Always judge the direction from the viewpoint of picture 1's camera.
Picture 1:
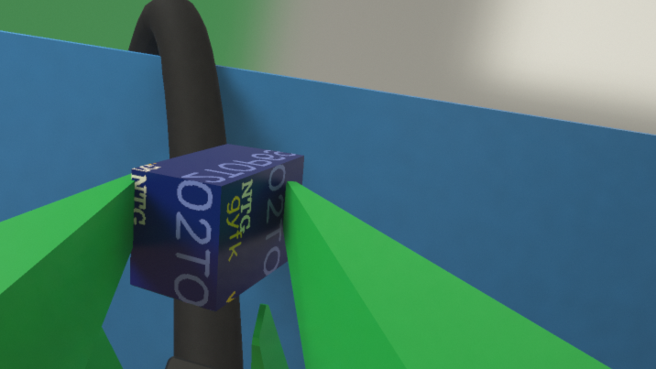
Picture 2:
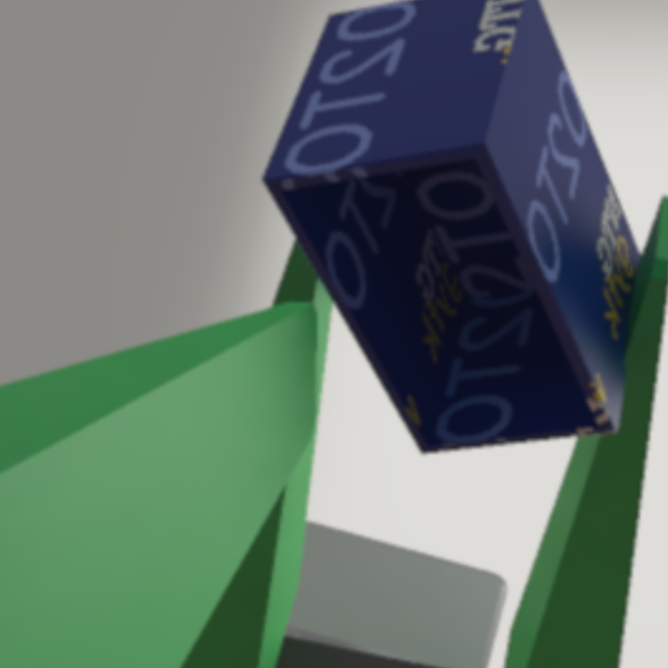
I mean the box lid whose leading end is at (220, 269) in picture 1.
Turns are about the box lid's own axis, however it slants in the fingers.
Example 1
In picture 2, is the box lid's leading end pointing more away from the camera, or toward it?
toward
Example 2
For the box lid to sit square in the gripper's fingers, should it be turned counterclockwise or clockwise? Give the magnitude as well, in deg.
counterclockwise, 29.7°
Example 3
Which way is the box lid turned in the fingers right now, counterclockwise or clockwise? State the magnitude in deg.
clockwise, 29.7°
